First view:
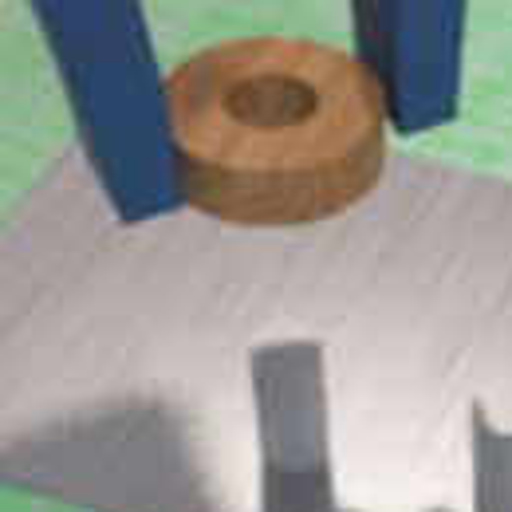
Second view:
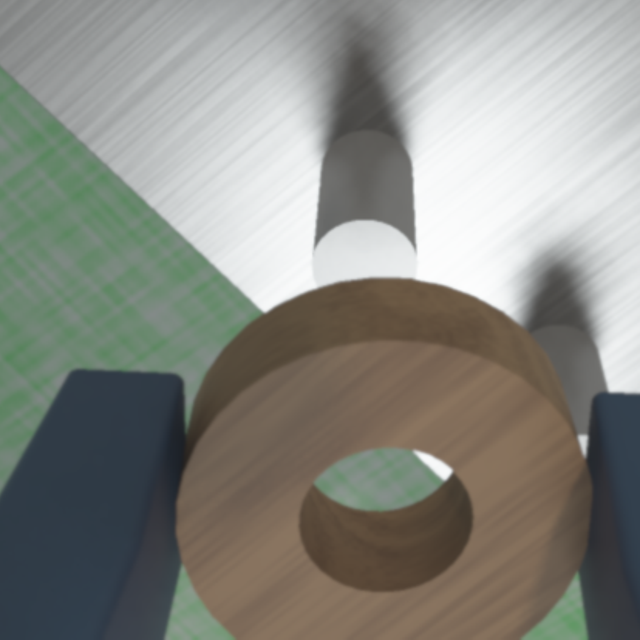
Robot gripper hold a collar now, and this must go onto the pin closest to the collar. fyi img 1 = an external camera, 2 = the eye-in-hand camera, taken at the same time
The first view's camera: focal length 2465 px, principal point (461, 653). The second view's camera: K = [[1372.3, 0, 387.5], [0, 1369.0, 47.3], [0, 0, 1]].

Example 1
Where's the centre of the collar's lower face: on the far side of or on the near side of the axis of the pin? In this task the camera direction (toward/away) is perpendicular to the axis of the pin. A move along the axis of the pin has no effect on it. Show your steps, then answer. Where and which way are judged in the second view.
The second view: leading end at (380, 444), pin at (364, 267)
The first view: leading end at (273, 159), pin at (285, 343)
Let g be the gap along the axis, d the offset away from the second view's camera, and s the offset to the right in the second view
s ≈ 1.7 mm
In the second view it looks 14.9 mm out along the axis: 0.51 g + 0.86 d - 0.01 s = 14.9
In the first view it looks 26.6 mm out along the axis: 0.73 g - 0.65 d + 0.22 s = 26.6
Solving: g = 33.6 mm, d = -2.6 mm
=> near side
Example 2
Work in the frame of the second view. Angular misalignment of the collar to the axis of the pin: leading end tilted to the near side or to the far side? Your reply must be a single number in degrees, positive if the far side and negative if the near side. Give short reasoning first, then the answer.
If it were straight, the collar would be seen about 38° from end-on
It's seen about 36° from end-on
Its rear end leans 38 - 36 = 2° to the near side, so its leading end points to the far side
=> 2
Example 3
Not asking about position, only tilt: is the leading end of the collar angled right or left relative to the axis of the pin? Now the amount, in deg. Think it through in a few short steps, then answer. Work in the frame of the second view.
Leading end at (380, 444)
10 mm back along its center line: (386, 521)
If it were straight, that would be at (379, 525)
The difference has a component of 6.5 px right
At about 12.75 px/mm, that's 6.5 / 12.75 = 0.5 mm
Its rear end leans asin(0.5 / 10) = 3° that way, so its leading end points left
=> left, 3 deg
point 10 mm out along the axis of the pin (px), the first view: (280, 294)
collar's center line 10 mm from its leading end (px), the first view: (270, 101)
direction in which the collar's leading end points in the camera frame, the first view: [-0.02, 0.68, 0.74]
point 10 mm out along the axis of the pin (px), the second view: (363, 317)
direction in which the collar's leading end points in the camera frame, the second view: [-0.05, -0.33, 0.94]
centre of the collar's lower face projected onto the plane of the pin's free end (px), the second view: (380, 246)
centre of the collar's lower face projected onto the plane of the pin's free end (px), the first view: (288, 329)
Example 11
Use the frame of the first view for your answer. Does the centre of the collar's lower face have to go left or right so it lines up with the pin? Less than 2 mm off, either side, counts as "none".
none
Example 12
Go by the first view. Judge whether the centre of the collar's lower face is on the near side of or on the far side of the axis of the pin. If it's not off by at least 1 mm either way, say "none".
far side
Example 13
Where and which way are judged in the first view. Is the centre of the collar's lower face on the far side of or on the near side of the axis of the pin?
far side
